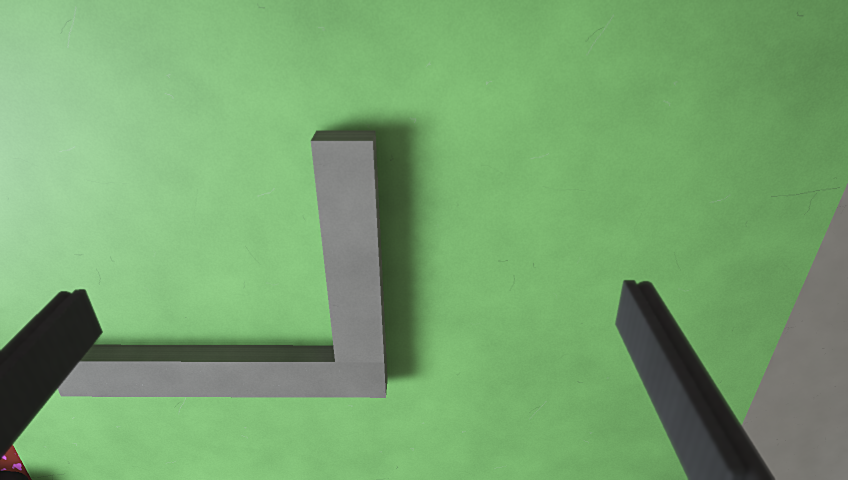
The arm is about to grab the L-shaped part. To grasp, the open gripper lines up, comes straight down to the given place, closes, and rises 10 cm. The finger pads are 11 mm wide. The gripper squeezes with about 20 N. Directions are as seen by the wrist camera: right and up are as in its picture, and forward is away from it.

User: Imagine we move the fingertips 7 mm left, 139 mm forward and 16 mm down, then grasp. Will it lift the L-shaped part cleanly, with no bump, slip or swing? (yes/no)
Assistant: yes

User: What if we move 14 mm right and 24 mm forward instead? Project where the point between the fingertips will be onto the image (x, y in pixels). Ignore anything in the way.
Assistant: (422, 294)

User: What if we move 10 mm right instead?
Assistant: (403, 306)

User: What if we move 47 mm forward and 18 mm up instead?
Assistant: (375, 224)

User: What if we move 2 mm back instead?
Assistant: (353, 307)

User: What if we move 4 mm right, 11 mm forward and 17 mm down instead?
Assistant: (377, 375)

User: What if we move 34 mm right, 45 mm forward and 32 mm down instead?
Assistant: (494, 398)
